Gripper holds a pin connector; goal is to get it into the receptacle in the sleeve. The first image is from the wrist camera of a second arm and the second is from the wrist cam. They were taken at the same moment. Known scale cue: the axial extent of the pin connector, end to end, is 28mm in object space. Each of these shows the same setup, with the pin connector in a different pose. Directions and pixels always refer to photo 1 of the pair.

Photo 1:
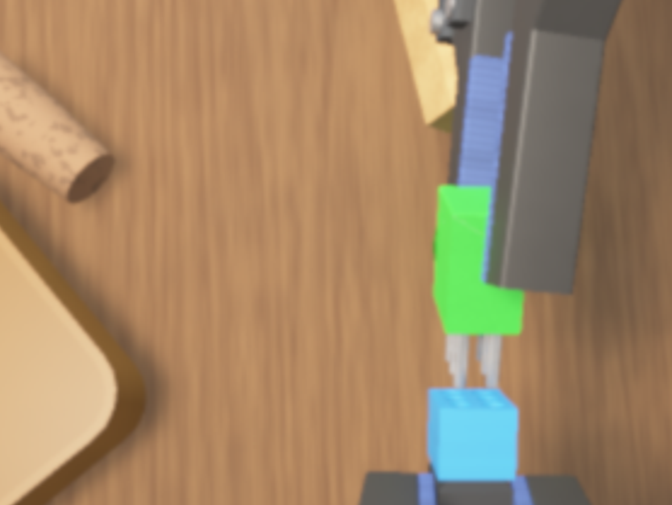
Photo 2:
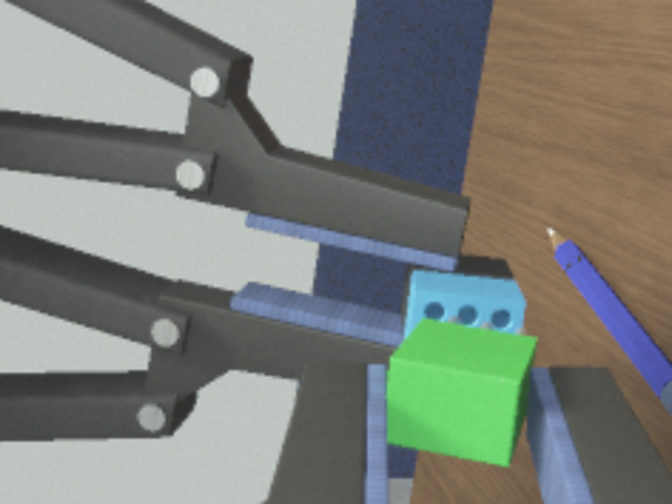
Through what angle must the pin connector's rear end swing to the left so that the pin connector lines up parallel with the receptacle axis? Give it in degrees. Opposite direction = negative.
2
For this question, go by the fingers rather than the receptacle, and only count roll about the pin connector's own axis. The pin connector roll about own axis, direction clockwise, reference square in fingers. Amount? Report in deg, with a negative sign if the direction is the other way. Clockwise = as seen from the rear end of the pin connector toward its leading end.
5
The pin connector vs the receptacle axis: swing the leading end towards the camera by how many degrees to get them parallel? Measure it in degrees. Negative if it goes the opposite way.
16
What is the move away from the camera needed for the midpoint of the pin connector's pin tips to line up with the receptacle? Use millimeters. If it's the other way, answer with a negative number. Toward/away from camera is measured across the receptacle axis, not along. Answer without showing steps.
-3
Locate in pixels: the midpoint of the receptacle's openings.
x=471, y=398
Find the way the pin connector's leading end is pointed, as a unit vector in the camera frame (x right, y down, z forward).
[-0.05, 0.93, 0.35]

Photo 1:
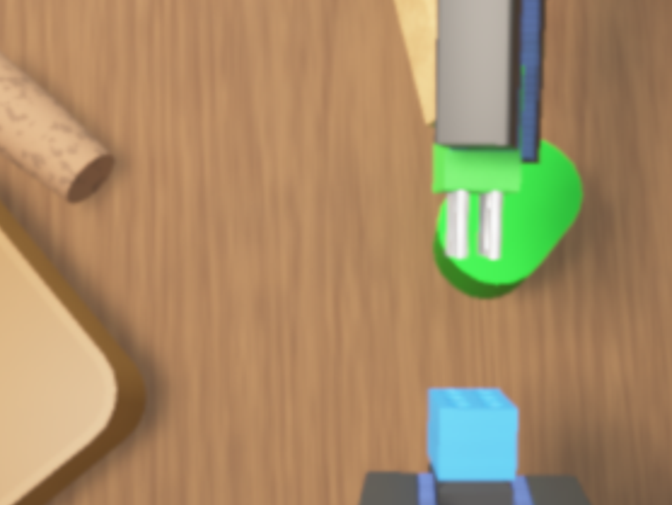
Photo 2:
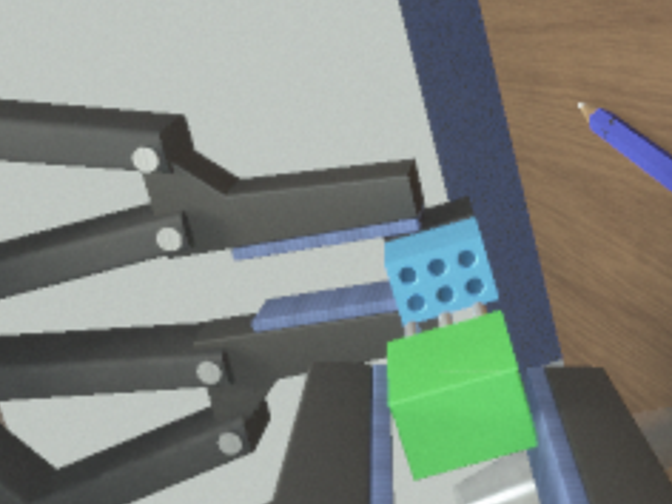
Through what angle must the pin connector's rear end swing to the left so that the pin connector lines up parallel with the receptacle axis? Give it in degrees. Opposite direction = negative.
0
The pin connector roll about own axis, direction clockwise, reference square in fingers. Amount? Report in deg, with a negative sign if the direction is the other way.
-18
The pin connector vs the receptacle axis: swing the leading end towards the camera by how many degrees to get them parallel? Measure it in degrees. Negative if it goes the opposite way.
0
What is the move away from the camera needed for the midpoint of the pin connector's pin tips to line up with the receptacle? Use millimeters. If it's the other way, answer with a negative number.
0
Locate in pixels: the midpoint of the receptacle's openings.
x=471, y=398
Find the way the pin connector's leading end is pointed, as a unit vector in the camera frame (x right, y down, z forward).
[-0.03, 1.00, 0.09]

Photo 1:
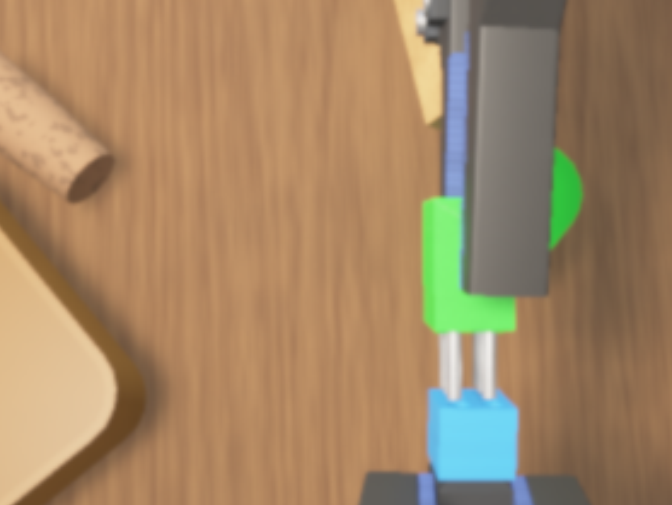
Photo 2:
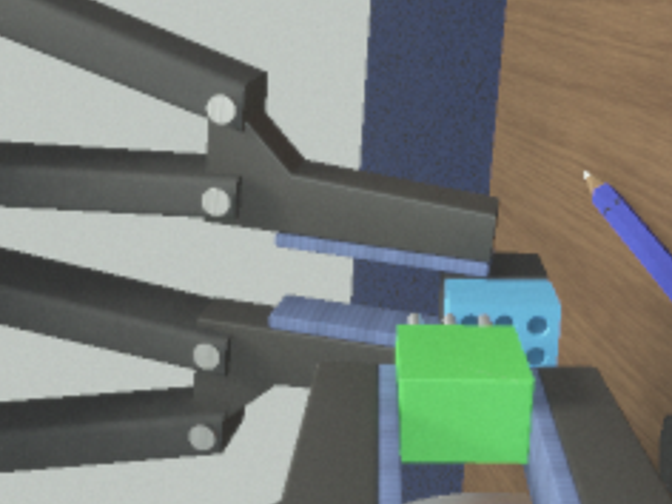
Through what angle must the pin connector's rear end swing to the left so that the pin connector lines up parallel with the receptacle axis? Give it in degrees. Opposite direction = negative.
-2
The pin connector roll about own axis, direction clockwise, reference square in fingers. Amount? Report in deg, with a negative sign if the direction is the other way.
0
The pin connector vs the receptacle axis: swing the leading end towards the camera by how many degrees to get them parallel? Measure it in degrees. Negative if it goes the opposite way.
0
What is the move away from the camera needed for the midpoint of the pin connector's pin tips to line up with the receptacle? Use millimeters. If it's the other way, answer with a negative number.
9
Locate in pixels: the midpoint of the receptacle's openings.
x=471, y=398
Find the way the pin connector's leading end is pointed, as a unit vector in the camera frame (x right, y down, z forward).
[0.01, 1.00, 0.08]
